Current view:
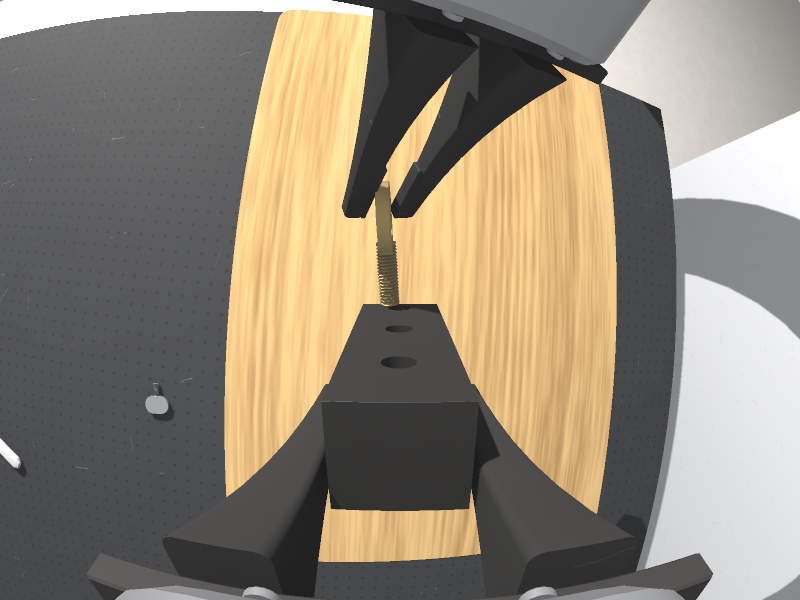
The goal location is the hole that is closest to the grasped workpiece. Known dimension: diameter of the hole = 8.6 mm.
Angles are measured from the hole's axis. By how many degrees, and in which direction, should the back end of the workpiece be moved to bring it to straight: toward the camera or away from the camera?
7°, away from the camera
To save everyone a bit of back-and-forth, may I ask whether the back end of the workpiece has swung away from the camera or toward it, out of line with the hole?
Toward
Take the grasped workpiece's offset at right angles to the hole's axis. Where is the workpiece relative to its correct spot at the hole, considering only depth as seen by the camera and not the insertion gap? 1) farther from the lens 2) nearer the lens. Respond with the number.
1
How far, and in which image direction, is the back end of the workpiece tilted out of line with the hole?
3° to the left
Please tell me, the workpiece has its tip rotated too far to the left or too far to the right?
Too far to the right.
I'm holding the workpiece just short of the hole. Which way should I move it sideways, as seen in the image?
Right.
